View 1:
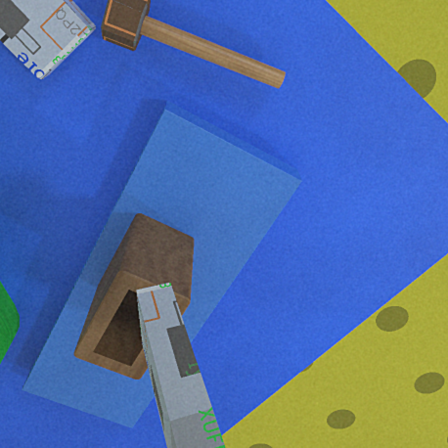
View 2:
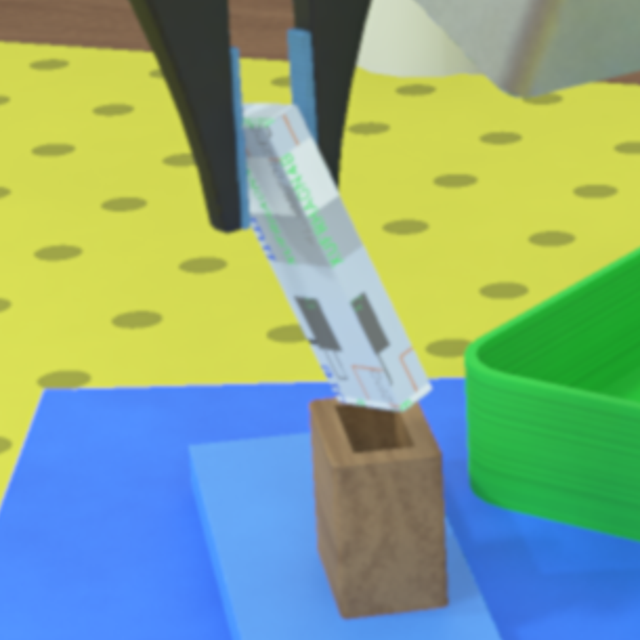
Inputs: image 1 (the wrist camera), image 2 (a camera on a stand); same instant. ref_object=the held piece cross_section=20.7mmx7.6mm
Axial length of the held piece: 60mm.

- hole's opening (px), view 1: (130, 329)
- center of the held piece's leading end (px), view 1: (155, 314)
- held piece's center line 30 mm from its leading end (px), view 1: (189, 436)
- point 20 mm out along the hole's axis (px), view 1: (117, 387)
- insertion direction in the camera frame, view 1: [-0.02, -0.45, 0.89]
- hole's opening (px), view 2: (374, 425)
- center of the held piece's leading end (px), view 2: (385, 396)
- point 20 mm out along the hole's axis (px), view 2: (369, 329)
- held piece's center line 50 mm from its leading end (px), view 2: (272, 164)
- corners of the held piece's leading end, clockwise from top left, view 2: (342, 402), (368, 382), (429, 391), (403, 411)
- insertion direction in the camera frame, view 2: [0.00, 0.93, 0.37]
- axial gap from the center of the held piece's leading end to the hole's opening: 13.6 mm
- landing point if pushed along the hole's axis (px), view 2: (389, 464)
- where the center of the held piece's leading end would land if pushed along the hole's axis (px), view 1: (160, 280)
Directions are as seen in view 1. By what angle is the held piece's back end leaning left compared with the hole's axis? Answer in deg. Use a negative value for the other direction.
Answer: -19.9
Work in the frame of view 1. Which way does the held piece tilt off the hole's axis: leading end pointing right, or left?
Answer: left
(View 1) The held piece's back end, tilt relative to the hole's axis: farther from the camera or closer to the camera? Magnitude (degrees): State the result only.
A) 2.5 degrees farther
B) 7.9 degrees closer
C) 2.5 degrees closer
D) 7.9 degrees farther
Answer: D
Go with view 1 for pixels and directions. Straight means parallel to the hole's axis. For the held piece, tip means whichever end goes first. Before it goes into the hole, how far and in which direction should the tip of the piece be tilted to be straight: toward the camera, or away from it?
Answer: 7.9° away from the camera
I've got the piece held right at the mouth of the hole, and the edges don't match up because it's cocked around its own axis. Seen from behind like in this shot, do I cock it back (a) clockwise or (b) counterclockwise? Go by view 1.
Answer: a
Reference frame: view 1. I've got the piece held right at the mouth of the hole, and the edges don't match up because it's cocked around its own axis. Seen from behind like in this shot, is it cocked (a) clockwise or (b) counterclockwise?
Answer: b
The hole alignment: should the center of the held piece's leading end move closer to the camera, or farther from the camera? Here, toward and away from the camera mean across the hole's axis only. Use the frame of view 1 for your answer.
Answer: farther
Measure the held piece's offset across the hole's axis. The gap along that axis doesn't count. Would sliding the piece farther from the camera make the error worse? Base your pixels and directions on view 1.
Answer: No
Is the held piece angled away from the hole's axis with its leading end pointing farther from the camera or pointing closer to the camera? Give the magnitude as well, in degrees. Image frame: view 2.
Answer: farther, 1.4 degrees
